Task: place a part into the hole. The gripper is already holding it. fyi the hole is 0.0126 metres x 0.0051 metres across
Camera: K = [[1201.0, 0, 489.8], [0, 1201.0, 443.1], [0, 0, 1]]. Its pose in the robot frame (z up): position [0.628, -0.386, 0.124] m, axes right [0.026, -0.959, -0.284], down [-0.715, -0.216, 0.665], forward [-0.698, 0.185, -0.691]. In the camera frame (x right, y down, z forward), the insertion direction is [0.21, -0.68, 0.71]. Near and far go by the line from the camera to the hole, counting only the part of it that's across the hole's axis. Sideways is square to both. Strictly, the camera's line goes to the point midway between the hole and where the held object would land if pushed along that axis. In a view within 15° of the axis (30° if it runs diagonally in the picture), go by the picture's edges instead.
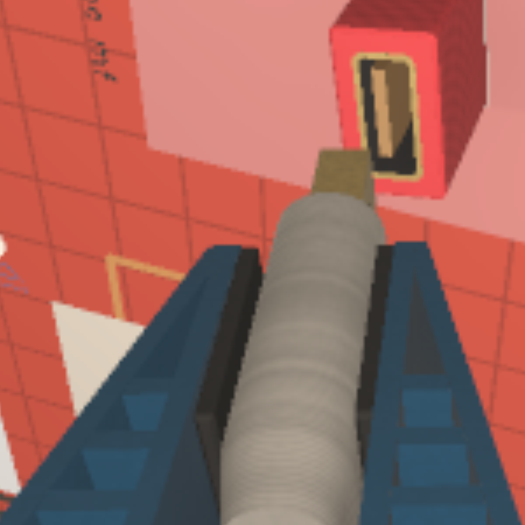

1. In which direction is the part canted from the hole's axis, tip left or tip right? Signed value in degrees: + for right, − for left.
-10
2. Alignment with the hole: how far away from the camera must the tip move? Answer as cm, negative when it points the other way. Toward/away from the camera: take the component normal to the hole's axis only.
0.05
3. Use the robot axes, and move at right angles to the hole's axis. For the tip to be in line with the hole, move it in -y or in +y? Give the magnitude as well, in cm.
+y, 0.10 cm
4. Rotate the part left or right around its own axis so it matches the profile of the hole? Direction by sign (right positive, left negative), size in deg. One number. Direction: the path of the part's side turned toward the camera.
0
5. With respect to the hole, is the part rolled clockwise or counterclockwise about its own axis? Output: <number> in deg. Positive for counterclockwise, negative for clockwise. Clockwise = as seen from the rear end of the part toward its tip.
0
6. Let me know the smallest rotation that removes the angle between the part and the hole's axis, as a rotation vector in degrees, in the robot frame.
[-12, -1, 0]
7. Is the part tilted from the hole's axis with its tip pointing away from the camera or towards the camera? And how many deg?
away, 7 deg
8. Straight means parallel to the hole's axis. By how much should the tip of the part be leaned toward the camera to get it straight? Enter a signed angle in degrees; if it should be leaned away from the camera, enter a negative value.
7°
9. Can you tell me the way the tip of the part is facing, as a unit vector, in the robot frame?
[-0.03, 0.28, -0.96]
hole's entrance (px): (388,118)
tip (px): (352,206)
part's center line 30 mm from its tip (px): (314,427)
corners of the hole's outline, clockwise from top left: (358,57), (408,61), (417,175), (370,171)
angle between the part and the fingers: 0 deg
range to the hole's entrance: 12.5 cm
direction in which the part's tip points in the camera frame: [0.00, -0.68, 0.74]
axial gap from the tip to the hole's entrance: 1.63 cm
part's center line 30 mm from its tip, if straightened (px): (233,427)
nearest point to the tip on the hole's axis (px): (341,205)
